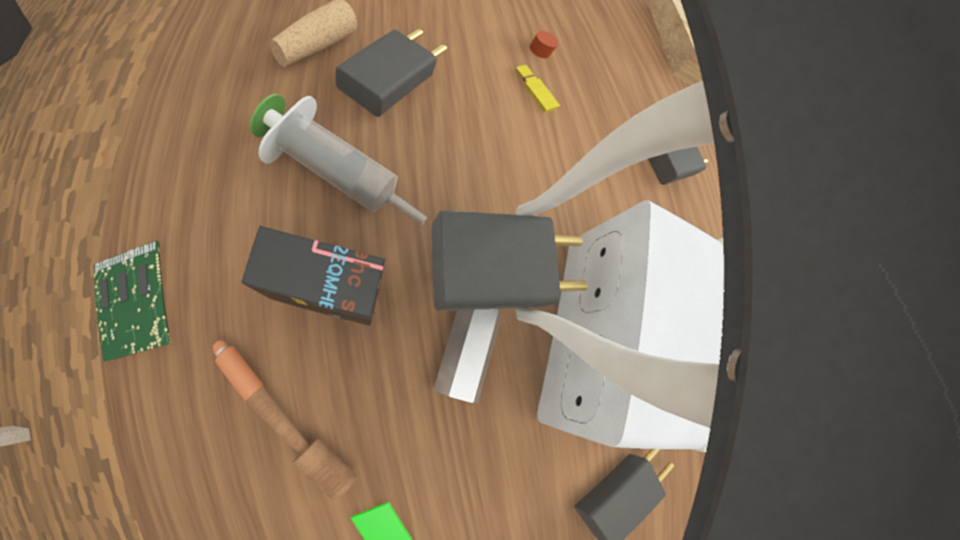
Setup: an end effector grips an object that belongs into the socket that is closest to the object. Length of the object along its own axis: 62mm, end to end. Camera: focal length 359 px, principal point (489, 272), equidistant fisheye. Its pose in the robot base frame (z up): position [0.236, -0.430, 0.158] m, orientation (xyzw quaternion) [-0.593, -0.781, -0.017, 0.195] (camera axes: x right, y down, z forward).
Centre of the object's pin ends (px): (583, 263)
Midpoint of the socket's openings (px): (600, 272)
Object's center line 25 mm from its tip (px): (529, 262)
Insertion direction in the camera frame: [0.92, 0.30, 0.26]
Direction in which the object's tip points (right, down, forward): [0.94, 0.00, 0.33]
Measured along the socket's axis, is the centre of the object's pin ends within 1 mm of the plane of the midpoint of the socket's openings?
No
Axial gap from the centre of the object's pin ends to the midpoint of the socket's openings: 10.8 mm
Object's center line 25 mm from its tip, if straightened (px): (530, 243)
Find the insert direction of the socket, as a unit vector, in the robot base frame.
[0.00, 1.00, 0.00]
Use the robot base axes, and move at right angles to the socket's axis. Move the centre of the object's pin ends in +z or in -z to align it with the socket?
-z
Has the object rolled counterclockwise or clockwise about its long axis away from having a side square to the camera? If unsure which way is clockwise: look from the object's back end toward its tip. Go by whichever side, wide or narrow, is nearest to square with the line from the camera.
Counterclockwise
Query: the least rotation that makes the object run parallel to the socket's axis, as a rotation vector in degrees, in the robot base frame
[0, 0, -18]
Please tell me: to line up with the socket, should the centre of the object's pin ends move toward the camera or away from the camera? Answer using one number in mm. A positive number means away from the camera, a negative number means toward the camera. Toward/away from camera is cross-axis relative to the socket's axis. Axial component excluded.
2.0
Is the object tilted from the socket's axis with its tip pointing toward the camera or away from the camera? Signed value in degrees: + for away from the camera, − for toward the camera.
7
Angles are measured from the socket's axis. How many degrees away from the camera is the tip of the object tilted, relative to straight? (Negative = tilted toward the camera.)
7°
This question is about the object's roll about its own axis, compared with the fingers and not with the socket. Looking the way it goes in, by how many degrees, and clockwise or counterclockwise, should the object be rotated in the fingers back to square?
It should be rotated 11° clockwise back to square.
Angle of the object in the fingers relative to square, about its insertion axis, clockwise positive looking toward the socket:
-11°
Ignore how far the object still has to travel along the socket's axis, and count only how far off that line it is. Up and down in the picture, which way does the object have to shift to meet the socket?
Down
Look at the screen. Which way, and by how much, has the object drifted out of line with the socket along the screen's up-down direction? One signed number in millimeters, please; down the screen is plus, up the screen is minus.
-0.9 mm
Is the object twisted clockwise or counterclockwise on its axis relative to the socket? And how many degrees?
1° clockwise
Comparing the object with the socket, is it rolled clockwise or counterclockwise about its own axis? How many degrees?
1° clockwise
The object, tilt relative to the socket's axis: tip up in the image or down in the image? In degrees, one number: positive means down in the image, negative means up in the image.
-16
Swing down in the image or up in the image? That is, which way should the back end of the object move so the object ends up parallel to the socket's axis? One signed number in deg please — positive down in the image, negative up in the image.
-16
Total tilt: 18°
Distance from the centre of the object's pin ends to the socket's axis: 2.2 mm
